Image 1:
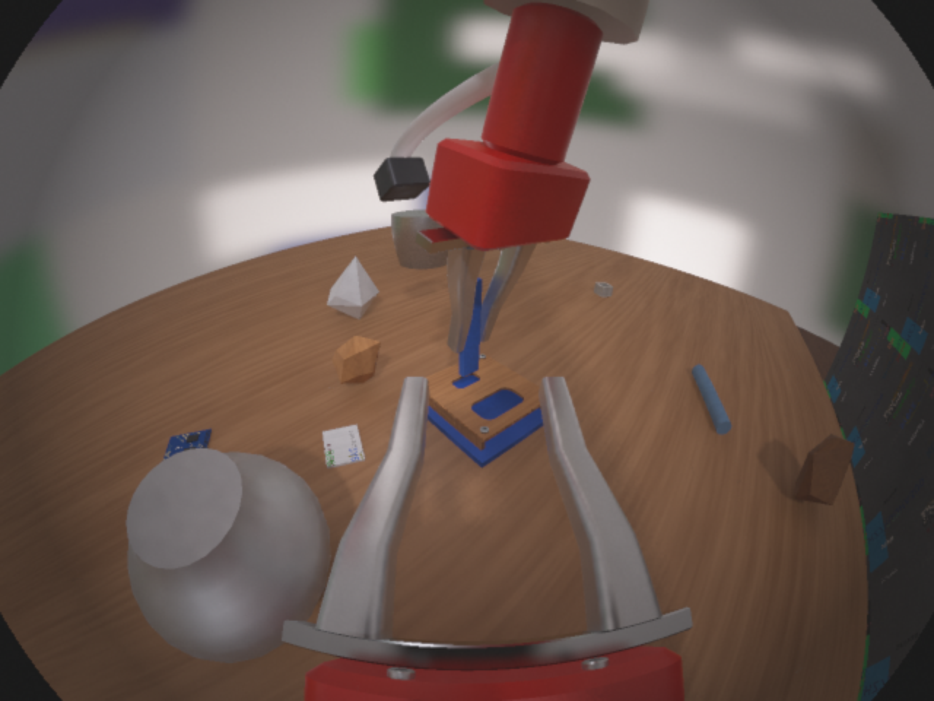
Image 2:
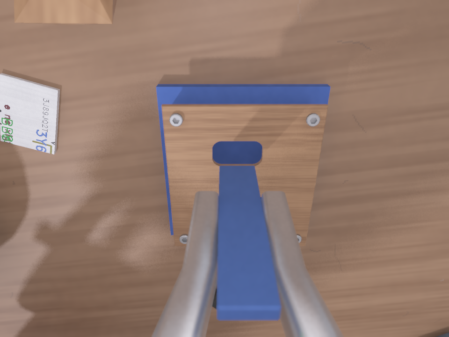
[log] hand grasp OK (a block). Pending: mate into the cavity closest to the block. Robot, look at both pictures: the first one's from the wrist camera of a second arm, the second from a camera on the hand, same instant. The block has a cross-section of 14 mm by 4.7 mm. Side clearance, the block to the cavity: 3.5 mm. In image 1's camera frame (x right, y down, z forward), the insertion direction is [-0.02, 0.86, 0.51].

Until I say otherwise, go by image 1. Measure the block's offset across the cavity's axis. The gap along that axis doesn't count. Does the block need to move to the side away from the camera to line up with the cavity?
Yes
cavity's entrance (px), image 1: x=466, y=380
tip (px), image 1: x=468, y=372
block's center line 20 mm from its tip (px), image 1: x=469, y=346
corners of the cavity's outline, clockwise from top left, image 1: x=449, y=382, x=472, y=371, x=483, y=378, x=459, y=390
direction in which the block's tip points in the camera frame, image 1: [-0.02, 0.86, 0.50]
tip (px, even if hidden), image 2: x=236, y=170
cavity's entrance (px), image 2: x=237, y=154
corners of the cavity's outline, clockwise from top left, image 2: x=211, y=141, x=263, y=141, x=261, y=166, x=212, y=166
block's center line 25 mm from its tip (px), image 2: x=239, y=206
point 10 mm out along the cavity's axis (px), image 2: x=238, y=165
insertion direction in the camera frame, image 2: [0.00, -0.47, 0.88]
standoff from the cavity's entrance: 8.4 mm
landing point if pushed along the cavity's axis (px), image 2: x=236, y=160
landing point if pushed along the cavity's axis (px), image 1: x=468, y=382
